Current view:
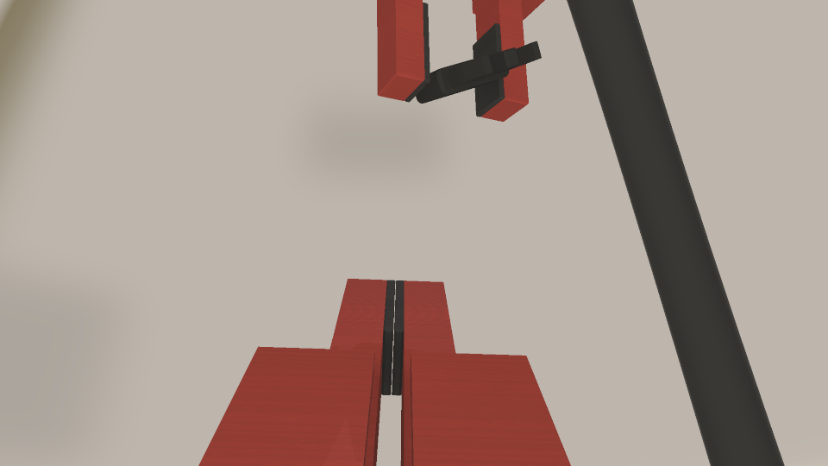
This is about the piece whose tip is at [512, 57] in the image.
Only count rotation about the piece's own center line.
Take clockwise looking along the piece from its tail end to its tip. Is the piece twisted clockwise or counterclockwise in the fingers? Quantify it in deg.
Clockwise, 26°

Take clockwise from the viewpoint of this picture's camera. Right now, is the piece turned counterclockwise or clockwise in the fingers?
Counterclockwise

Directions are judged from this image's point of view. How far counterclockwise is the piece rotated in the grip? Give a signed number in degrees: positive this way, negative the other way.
26

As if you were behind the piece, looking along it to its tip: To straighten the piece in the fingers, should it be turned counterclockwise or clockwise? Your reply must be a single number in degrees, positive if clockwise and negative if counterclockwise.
-26
